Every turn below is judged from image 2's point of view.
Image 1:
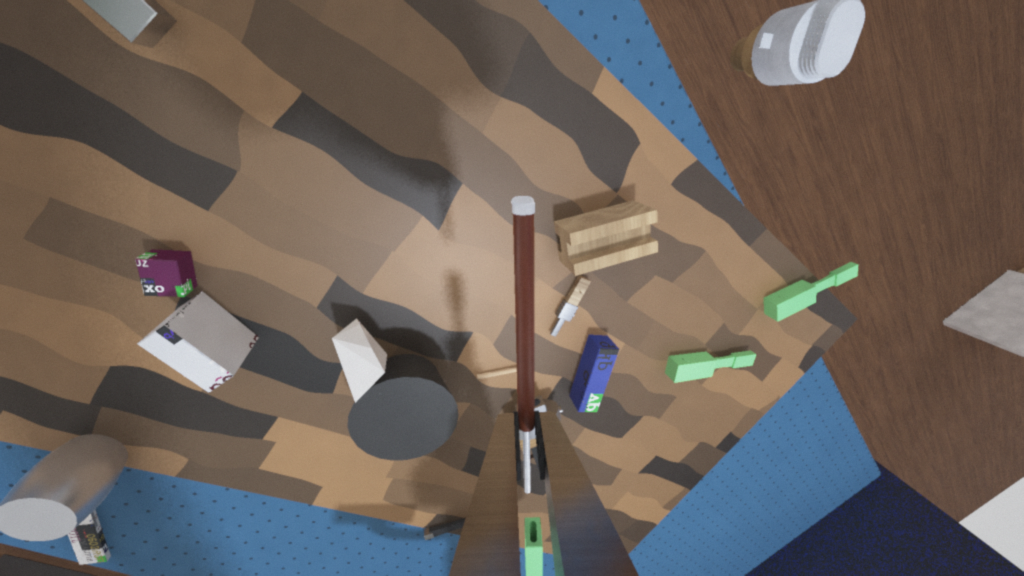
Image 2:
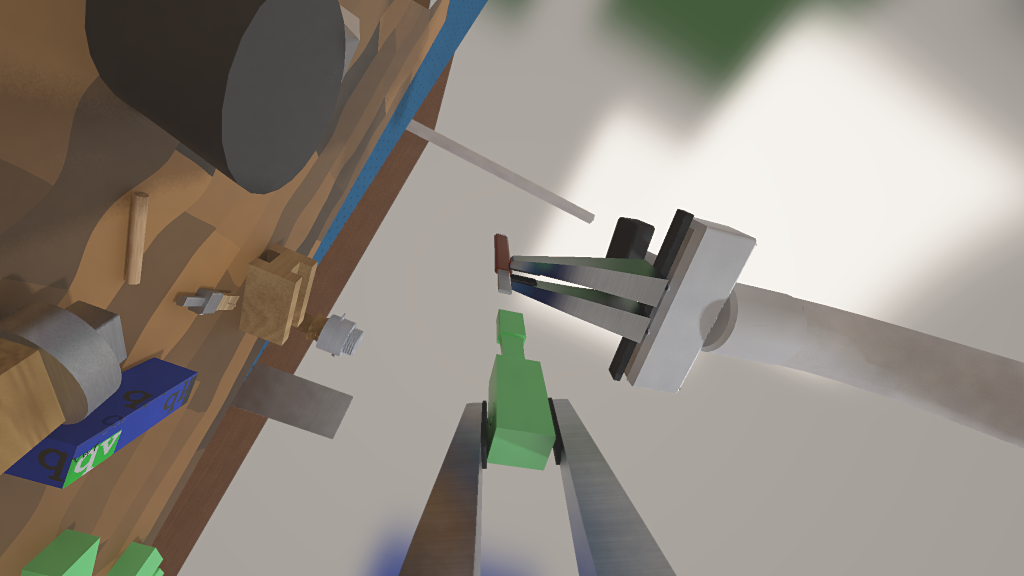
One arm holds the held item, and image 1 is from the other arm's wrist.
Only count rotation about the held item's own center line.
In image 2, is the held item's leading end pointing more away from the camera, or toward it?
away

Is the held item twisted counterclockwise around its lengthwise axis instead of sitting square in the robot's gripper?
no

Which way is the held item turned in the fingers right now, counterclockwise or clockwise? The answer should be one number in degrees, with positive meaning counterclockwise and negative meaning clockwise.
-15
